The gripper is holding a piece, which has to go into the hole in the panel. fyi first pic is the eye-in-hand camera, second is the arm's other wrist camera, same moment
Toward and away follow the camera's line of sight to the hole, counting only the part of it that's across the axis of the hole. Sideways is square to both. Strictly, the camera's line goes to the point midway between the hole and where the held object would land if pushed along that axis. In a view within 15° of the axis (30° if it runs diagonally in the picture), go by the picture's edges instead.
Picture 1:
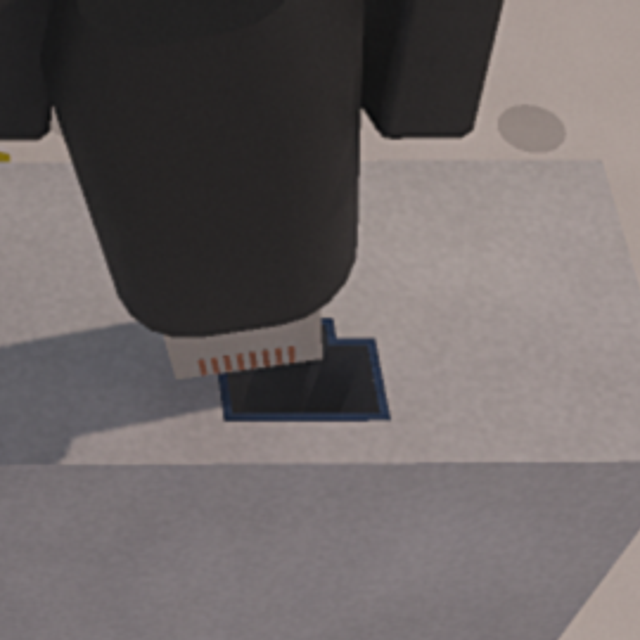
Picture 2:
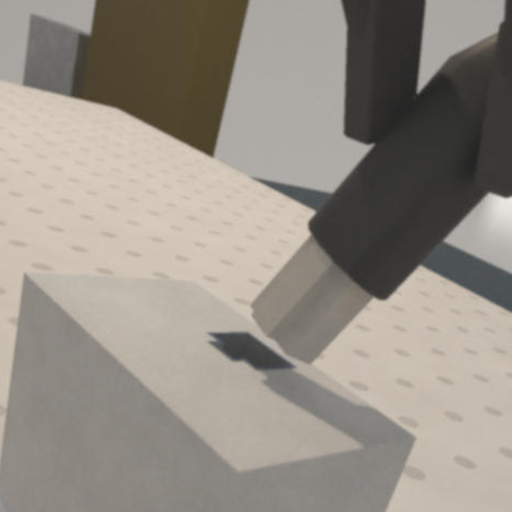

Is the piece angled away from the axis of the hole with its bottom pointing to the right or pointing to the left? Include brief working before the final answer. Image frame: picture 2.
Bottom at (279, 335)
30 mm back along its center line: (416, 184)
If it were straight, that would be at (338, 137)
The difference has a component of 88.4 px to the right
At about 7.11 px/mm, that's 88.4 / 7.11 = 12.4 mm
Its tail end leans asin(12.4 / 30) = 24° that way, so its bottom points to the left
Final answer: left

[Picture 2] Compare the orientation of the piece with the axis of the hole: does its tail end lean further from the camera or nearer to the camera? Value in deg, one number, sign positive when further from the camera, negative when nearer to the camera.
1

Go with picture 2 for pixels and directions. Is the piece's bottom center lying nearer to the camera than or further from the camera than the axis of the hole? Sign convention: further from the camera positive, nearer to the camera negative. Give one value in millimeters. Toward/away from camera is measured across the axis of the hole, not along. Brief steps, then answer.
Picture 2: bottom at (279, 335), hole at (251, 350)
Picture 1: bottom at (244, 331), hole at (300, 379)
Let g be the gap along the axis, d the offset away from picture 2's camera, and s the offset to the right in picture 2
s ≈ 3.6 mm
In picture 2 it looks 3.4 mm out along the axis: 0.94 g + 0.35 d - 0.01 s = 3.4
In picture 1 it looks -5.5 mm across the axis (right is positive): 0.93 d - 0.37 s = -5.5
Solving: g = 5.3 mm, d = -4.5 mm
Final answer: -4.5
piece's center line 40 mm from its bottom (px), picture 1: (205, 75)
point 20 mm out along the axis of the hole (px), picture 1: (363, 202)
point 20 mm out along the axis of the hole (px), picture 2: (285, 232)
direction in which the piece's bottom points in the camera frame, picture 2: [-0.66, 0.68, 0.32]
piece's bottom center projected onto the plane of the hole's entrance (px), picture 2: (270, 366)
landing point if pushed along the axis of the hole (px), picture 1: (232, 374)

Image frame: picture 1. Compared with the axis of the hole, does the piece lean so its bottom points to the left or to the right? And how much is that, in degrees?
right, 8°

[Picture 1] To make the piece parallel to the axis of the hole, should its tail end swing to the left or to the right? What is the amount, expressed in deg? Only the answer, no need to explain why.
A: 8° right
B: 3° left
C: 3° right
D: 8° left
A
